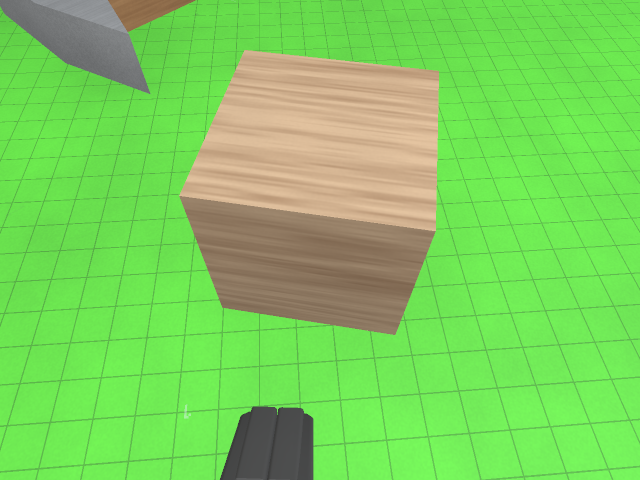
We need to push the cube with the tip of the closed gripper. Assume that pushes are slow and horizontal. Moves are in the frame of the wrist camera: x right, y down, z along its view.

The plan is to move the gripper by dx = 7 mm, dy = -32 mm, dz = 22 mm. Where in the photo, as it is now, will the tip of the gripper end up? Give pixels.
(308, 280)

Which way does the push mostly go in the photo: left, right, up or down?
up

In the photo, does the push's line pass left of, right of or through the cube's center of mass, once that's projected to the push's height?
Through it

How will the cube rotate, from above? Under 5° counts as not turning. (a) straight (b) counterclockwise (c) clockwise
a
